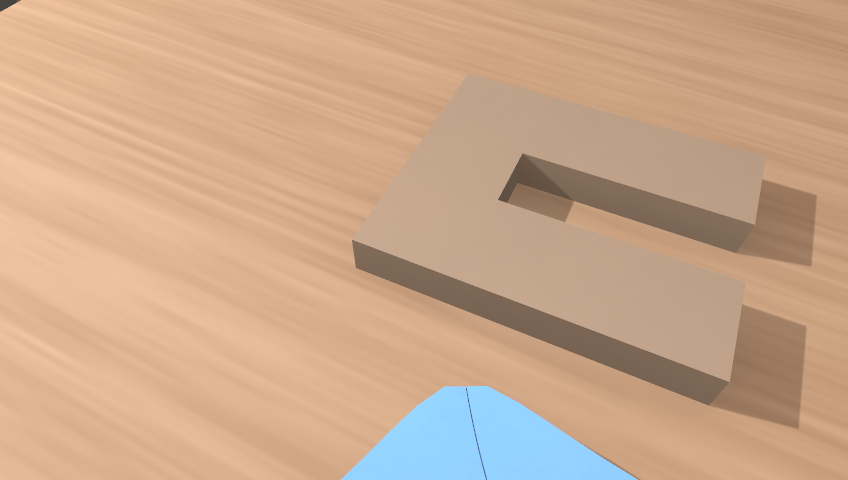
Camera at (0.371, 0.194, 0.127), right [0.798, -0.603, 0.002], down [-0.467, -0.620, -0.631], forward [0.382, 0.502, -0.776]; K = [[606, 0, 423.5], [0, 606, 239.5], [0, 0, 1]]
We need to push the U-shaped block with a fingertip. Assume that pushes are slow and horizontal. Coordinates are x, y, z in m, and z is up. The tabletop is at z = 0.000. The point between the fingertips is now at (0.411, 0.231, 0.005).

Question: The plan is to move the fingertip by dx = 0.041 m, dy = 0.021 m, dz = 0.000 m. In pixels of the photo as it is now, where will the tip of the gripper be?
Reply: (536, 251)

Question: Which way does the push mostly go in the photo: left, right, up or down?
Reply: up

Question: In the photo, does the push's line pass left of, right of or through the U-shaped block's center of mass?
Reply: Through it

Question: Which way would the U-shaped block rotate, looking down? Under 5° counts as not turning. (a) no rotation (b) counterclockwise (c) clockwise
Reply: a
